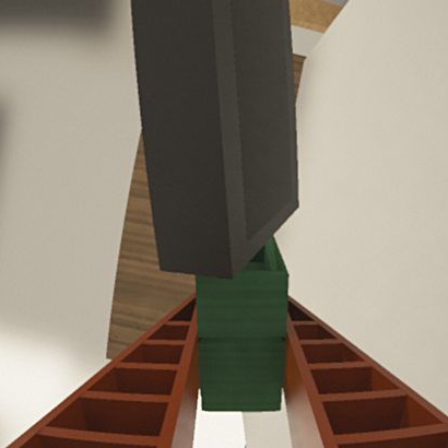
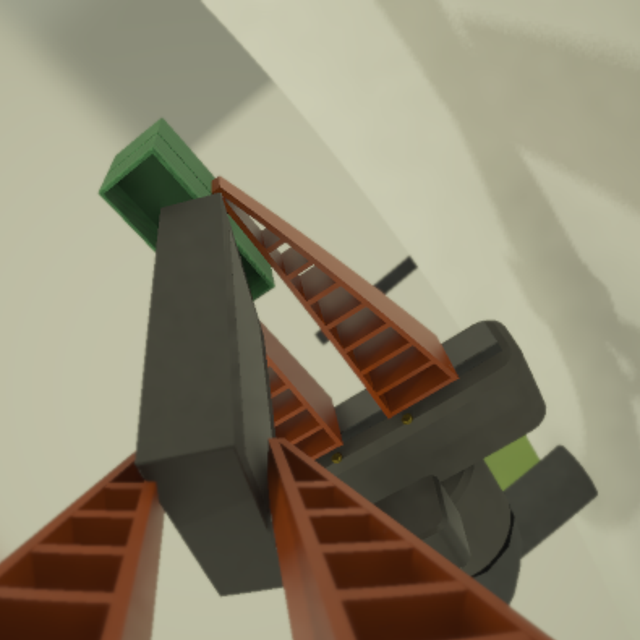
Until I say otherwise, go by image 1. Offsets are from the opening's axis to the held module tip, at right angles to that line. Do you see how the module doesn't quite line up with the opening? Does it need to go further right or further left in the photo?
It needs to go further left.
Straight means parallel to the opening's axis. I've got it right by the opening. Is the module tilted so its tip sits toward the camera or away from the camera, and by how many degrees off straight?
Tip away from the camera, 5°
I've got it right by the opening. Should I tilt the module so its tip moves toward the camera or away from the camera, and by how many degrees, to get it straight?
Tip toward the camera, 5°
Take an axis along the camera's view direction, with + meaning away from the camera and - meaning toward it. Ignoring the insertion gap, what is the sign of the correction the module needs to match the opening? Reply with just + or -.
+
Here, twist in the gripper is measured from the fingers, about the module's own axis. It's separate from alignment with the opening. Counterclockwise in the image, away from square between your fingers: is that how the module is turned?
Yes
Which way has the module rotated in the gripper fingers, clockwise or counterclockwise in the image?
Counterclockwise
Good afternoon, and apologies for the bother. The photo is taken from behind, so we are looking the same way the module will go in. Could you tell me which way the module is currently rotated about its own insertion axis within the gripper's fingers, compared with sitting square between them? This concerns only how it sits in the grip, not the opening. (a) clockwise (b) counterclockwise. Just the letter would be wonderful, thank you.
b
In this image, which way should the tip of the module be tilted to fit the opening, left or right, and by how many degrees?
Left, 4 degrees
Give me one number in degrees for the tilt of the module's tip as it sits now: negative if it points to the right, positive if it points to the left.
-4°
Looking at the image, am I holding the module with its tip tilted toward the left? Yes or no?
No
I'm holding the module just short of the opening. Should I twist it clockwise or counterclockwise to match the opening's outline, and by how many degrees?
Counterclockwise, 23 degrees.
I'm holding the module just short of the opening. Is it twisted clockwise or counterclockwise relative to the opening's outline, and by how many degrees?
Clockwise, 23 degrees.
